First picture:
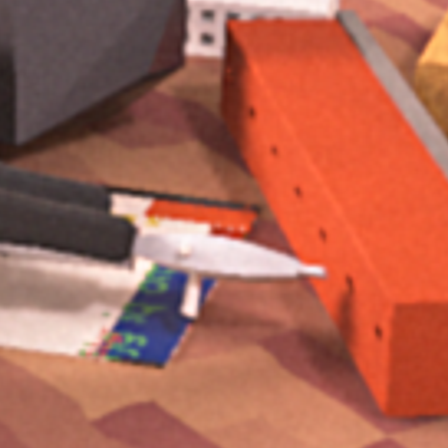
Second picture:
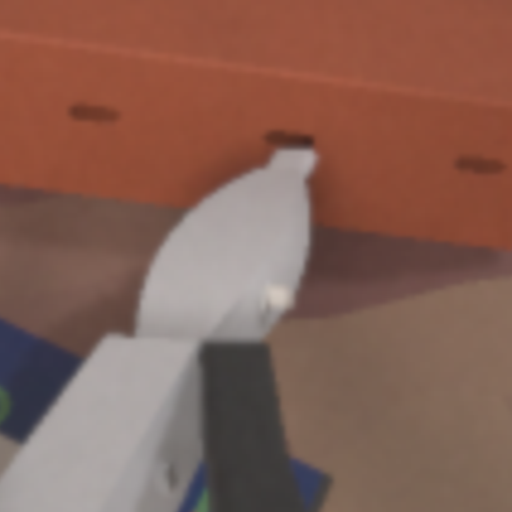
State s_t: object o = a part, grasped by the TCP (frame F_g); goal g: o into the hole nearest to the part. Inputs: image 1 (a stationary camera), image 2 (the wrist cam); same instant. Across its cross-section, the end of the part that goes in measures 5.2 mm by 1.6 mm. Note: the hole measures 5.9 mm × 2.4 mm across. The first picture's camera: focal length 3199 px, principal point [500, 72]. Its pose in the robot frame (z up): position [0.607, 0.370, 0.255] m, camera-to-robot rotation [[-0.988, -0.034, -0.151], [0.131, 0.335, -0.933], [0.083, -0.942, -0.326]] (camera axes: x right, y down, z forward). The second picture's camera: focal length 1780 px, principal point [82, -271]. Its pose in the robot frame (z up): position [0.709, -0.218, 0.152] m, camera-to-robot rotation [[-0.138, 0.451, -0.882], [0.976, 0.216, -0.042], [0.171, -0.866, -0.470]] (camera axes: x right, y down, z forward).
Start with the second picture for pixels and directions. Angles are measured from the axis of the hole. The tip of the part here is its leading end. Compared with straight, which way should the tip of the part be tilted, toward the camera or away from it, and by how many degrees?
Toward the camera, 9°
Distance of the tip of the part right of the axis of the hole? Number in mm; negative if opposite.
0.6
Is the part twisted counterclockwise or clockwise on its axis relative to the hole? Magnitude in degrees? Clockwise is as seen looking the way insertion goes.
Can't tell exactly from this view: somewhere between 20° counterclockwise and 49° counterclockwise. I'd look again from closer, or from another side.
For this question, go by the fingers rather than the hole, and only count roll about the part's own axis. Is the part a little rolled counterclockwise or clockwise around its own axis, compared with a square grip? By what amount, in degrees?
Unclear from this view: probably between 7° counterclockwise and 35° counterclockwise. A closer look or another angle would help.
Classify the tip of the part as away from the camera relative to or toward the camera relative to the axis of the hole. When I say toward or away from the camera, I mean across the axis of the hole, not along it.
toward
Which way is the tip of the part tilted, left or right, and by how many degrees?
Right, 25 degrees
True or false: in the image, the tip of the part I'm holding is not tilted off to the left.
True
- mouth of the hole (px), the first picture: [349, 284]
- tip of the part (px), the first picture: [325, 274]
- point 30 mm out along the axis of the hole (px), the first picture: [195, 289]
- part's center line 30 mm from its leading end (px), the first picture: [173, 252]
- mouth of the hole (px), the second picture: [289, 140]
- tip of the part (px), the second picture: [296, 155]
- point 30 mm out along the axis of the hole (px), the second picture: [318, 336]
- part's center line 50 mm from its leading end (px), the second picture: [113, 458]
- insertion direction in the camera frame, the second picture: [0.00, -0.48, 0.88]
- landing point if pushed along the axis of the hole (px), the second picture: [292, 126]
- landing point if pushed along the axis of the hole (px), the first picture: [350, 273]
